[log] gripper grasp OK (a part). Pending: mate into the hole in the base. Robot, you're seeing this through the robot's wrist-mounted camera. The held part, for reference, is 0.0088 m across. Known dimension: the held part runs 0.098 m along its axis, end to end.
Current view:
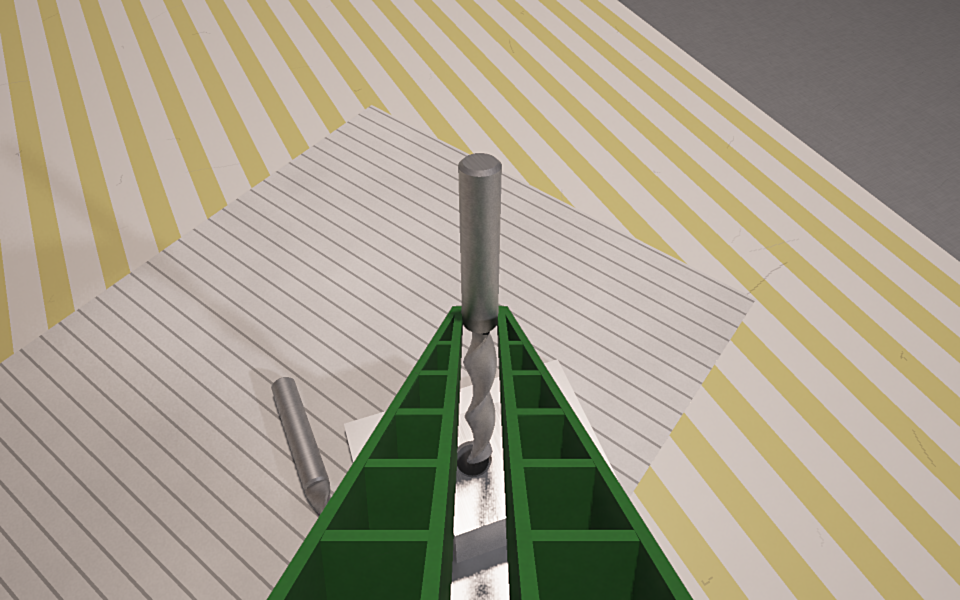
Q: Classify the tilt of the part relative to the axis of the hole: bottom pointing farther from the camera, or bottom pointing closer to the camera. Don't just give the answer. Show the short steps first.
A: If it were straight, the part would be seen about 25° from end-on
It's seen about 35° from end-on
Its top leans 35 - 25 = 10° farther from the camera, so its bottom points closer to the camera
Answer: closer

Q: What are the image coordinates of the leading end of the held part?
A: (479, 455)

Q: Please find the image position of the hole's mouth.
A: (472, 458)

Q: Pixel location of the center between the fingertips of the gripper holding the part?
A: (479, 315)

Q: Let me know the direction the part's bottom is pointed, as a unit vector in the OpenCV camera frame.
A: [0.00, 0.75, 0.66]

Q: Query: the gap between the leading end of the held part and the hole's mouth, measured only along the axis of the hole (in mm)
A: 3.7

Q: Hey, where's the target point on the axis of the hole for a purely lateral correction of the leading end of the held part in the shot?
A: (472, 453)

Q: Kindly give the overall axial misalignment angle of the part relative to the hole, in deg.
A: 11
